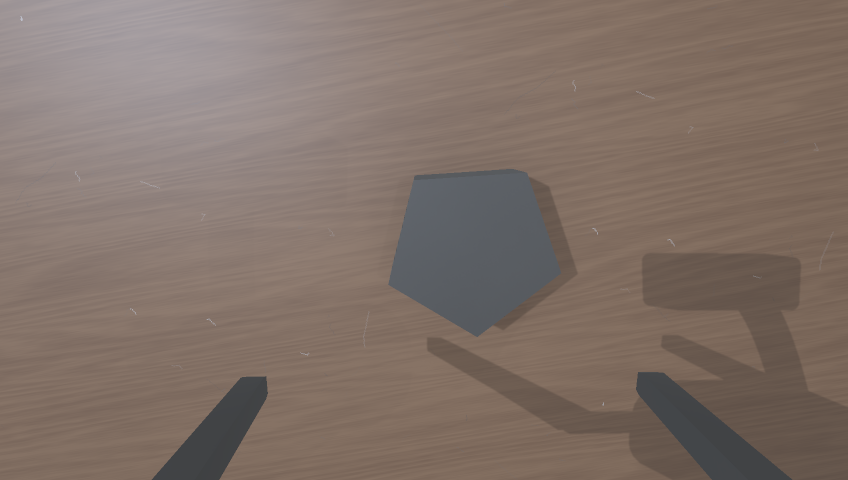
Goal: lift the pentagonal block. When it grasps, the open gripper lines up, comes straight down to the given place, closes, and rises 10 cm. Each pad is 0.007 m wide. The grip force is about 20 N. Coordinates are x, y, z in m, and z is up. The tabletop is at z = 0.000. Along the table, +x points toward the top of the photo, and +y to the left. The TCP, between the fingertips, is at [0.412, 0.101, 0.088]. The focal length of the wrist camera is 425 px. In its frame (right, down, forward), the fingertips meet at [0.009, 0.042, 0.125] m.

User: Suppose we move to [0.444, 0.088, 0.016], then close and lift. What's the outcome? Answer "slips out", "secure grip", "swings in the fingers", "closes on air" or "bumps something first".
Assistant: secure grip

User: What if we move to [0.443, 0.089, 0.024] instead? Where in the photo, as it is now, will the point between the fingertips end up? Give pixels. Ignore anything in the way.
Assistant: [470, 233]

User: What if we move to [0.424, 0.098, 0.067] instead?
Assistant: [456, 315]

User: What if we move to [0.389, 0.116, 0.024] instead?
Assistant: [408, 351]

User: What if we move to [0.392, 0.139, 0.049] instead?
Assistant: [347, 374]
